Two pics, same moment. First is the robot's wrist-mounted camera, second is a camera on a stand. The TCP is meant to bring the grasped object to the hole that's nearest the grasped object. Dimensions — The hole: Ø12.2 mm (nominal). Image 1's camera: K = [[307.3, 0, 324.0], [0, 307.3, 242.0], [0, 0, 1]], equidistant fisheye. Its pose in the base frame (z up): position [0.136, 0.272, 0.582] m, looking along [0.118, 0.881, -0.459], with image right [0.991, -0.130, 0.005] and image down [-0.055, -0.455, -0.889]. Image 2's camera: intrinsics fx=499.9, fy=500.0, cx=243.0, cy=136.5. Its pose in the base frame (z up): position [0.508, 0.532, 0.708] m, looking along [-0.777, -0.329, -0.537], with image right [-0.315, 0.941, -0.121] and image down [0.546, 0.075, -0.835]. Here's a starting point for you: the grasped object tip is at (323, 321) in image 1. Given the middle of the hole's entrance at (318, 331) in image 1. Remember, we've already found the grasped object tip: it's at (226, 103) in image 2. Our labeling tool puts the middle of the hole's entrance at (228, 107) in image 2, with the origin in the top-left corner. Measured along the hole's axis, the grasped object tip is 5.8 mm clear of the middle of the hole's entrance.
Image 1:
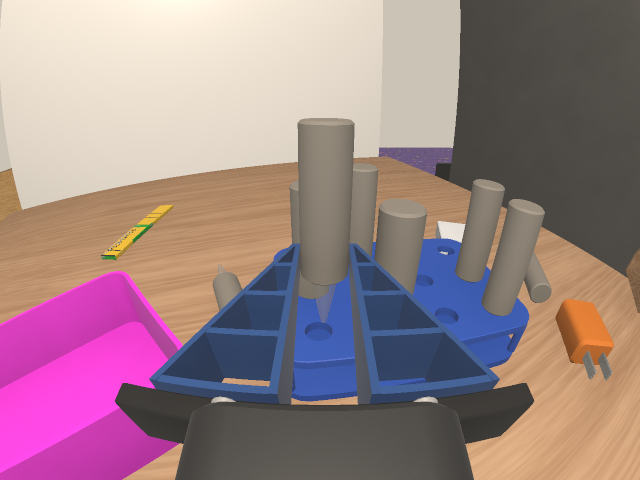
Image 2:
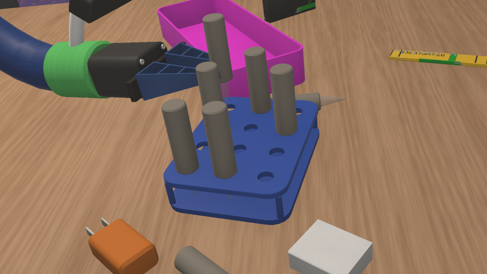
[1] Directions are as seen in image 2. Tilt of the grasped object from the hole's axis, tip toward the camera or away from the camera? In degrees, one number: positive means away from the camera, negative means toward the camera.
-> 0
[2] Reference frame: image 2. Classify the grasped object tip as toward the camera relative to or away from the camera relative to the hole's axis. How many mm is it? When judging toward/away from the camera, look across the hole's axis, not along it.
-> Toward, 2 mm
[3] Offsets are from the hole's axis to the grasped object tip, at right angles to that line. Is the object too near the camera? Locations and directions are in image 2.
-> Yes
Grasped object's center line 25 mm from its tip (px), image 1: (324, 272)
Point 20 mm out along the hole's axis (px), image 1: (318, 294)
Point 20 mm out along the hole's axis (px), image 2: (225, 87)
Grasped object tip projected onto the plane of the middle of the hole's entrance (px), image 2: (227, 108)
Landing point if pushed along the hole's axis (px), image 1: (323, 331)
